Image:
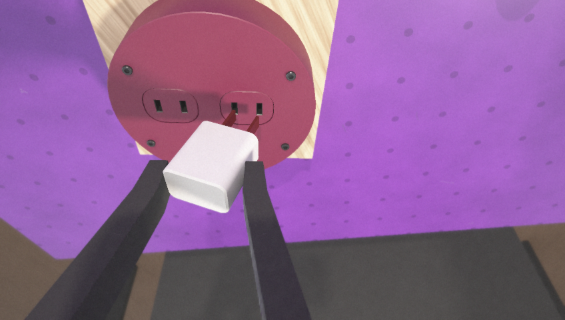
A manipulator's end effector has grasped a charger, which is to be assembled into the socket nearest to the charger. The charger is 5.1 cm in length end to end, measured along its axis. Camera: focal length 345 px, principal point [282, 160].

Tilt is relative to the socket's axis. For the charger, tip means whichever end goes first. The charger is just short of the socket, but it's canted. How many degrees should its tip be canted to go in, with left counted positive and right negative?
+20°
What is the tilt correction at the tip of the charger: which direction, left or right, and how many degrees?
Left, 20°
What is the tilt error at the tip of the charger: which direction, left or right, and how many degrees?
Right, 20°
